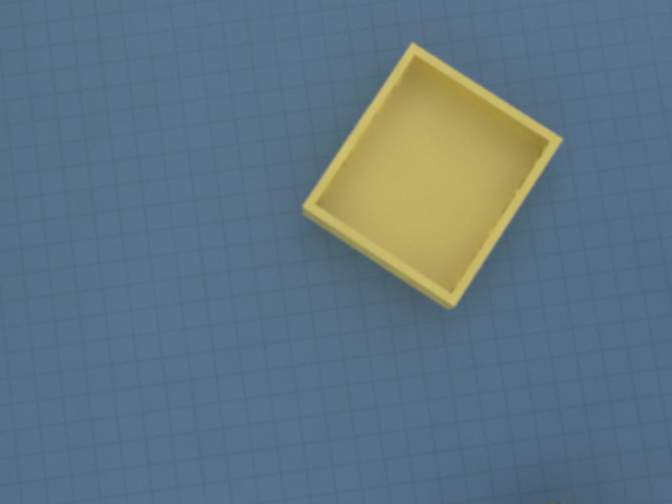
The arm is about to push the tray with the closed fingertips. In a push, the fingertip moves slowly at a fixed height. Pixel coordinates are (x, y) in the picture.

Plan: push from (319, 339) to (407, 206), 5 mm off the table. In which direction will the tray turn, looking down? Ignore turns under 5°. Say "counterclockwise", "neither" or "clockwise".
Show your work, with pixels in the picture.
In the picture, it goes mostly up.
The center of mass is at (429, 178).
The push's line passes through the center of mass.
Pushing up, through the center of mass, slides it with almost no turn.
Answer: neither
